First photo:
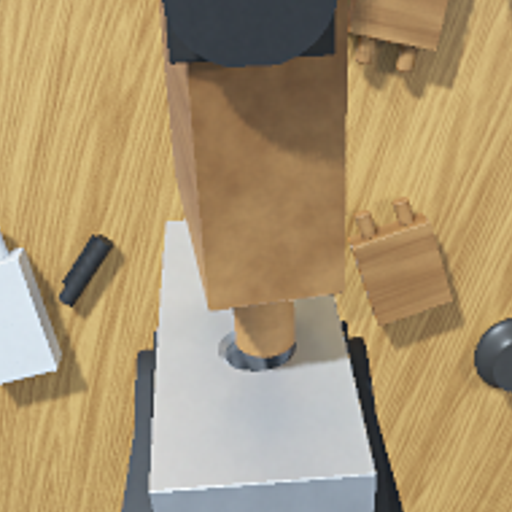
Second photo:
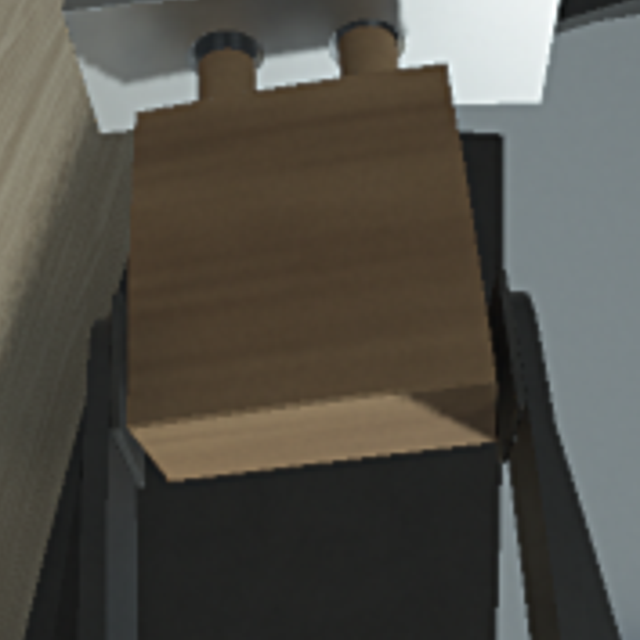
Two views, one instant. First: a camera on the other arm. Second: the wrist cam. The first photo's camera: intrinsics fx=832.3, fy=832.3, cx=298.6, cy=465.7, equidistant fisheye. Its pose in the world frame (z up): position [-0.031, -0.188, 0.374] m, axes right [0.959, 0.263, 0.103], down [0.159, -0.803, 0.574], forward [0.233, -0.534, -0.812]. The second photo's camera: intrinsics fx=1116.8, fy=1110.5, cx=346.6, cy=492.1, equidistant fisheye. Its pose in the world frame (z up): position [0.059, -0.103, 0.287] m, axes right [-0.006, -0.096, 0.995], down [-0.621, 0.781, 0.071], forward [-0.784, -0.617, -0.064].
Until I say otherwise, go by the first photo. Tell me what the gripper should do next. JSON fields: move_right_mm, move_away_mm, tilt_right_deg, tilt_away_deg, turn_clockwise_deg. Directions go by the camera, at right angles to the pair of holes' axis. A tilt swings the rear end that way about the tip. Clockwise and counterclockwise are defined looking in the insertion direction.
{"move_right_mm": 0.0, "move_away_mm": 0.0, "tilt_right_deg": 0, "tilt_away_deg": 0, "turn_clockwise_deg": 7}
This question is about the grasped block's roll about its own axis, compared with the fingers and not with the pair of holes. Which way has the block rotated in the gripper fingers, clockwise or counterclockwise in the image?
Counterclockwise
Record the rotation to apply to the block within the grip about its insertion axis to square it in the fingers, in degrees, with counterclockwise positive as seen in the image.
-8°
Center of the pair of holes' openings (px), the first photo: (253, 308)
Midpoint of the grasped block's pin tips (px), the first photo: (252, 304)
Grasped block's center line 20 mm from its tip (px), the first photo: (245, 174)
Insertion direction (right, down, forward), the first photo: [0.02, 0.71, 0.70]
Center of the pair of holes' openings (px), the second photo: (295, 51)
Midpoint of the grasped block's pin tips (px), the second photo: (296, 54)
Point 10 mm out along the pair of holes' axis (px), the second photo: (299, 106)
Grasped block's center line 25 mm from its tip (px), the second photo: (304, 202)
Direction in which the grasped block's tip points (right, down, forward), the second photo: [-0.07, -0.93, 0.36]
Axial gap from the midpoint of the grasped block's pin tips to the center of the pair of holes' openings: 0.5 mm
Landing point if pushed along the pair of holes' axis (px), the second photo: (295, 51)
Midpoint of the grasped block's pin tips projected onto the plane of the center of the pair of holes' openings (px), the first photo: (253, 308)
